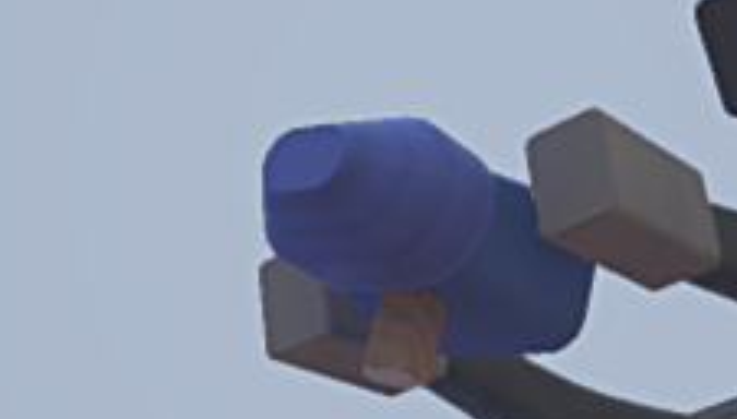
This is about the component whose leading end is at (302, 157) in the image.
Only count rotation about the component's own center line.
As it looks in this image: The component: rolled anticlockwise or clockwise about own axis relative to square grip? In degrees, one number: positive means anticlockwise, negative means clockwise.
-19
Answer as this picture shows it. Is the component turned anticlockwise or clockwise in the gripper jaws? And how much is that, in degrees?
clockwise, 19°
